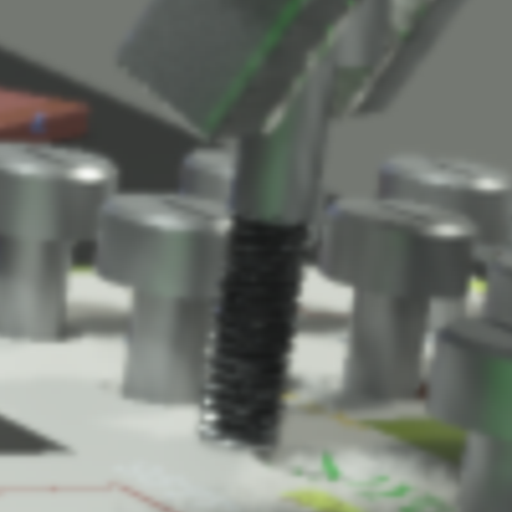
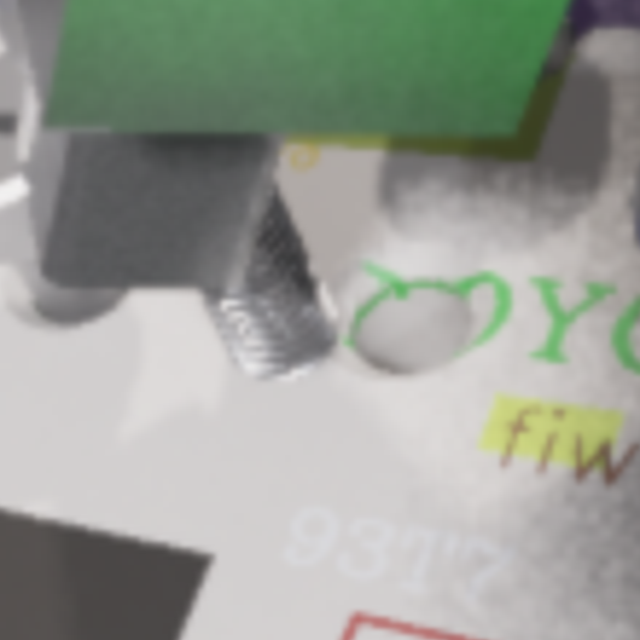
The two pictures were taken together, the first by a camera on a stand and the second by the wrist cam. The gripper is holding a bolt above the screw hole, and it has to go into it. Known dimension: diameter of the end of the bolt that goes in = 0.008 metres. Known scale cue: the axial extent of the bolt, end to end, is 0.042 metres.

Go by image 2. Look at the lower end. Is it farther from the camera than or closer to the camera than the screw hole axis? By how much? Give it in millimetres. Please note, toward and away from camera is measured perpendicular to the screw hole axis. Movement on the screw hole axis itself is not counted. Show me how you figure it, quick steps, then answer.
Image 2: lower end at [284, 338], screw hole at [403, 309]
Image 1: lower end at [237, 440], screw hole at [318, 462]
Let g be the gap along the axis, d the offset away from image 2's camera, and s the offset to the right in image 2
s ≈ -8.1 mm
In image 2 it looks 1.1 mm out along the axis: 0.63 g + 0.78 d + 0.03 s = 1.1
In image 1 it looks 1.0 mm out along the axis: 0.97 g + 0.22 d - 0.06 s = 1.0
Solving: g = 0.2 mm, d = 1.6 mm
Answer: 1.6 mm farther
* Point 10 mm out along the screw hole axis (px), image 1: [332, 352]
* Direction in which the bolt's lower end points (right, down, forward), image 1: [-0.16, 0.95, 0.26]
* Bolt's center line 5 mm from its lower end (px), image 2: [263, 295]
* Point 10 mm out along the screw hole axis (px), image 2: [362, 221]
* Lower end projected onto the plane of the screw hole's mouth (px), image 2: [285, 340]
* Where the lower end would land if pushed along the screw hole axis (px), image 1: [237, 443]
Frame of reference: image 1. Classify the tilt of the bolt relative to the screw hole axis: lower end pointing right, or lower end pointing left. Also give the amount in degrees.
1 degree left
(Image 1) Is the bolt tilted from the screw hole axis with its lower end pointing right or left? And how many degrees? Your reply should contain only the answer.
1 degree left
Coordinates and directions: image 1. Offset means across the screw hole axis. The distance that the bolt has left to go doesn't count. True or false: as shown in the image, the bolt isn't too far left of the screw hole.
False
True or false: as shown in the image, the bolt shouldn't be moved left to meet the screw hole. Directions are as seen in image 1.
True
